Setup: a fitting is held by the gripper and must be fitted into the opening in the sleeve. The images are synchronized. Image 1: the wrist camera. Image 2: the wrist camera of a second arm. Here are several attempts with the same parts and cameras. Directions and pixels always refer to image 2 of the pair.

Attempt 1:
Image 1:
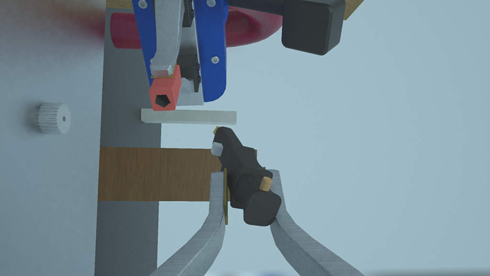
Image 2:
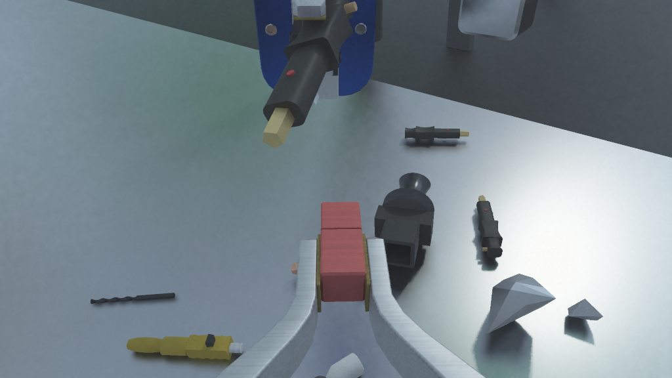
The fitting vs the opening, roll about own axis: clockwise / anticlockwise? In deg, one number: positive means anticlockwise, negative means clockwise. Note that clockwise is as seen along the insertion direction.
-22
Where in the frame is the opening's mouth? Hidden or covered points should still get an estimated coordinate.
(340, 216)
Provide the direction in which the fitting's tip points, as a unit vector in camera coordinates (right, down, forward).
[-0.24, 0.75, -0.61]

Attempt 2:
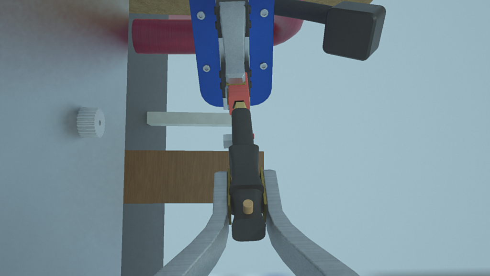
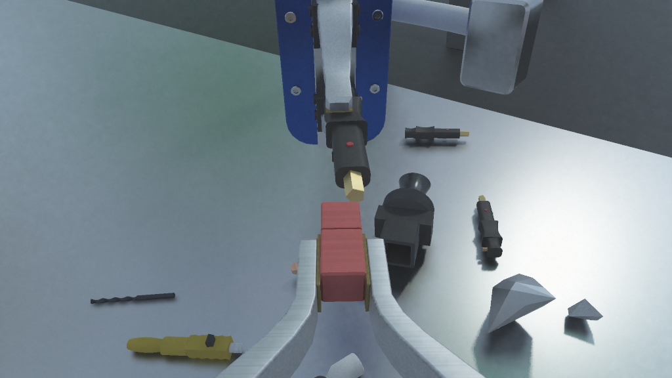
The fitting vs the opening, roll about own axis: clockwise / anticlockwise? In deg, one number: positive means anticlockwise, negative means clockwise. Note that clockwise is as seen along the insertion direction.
-1
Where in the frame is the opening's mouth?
(340, 216)
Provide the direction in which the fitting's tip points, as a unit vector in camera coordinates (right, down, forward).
[0.05, 0.61, -0.79]

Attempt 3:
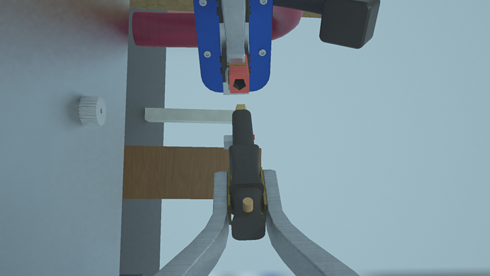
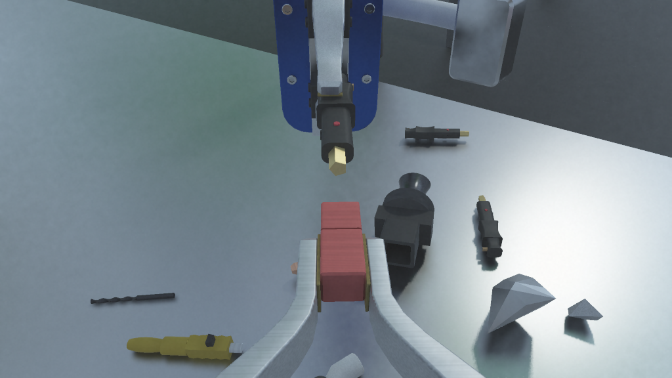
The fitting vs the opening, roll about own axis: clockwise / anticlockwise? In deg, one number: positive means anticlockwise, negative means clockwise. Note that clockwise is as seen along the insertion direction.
0
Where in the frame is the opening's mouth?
(340, 216)
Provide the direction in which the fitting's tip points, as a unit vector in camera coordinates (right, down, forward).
[0.02, 0.61, -0.79]
